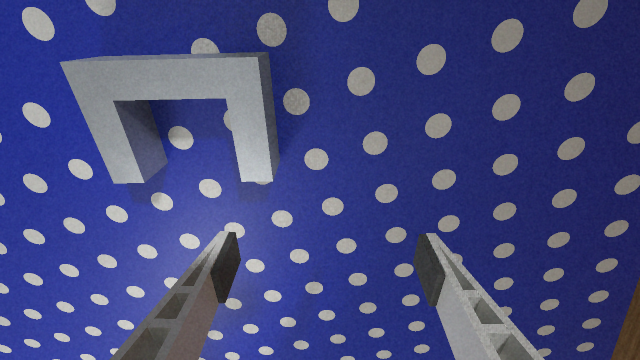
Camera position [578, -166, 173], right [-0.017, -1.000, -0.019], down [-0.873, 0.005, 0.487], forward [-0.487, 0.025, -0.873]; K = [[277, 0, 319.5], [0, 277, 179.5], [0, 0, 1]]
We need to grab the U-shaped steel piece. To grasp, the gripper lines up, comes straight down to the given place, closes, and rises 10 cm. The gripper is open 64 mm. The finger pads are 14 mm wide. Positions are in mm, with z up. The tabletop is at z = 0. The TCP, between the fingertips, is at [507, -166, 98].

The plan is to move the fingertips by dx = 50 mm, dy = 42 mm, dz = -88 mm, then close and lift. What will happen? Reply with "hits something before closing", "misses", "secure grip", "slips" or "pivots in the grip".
hits something before closing

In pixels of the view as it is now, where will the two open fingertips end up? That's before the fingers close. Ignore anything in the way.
[193, 67] and [308, 67]

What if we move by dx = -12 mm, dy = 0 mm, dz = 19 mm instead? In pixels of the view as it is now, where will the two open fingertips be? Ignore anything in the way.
[229, 314] and [426, 317]

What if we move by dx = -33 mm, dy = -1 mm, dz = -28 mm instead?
[265, 257] and [391, 258]

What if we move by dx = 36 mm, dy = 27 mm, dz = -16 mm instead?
[160, 138] and [341, 139]

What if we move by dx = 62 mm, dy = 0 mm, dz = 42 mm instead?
[67, 102] and [591, 103]

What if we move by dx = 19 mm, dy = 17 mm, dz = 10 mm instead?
[162, 221] and [375, 223]

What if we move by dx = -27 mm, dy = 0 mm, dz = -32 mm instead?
[264, 242] and [389, 244]

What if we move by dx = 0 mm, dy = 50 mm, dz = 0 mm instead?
[105, 245] and [278, 247]
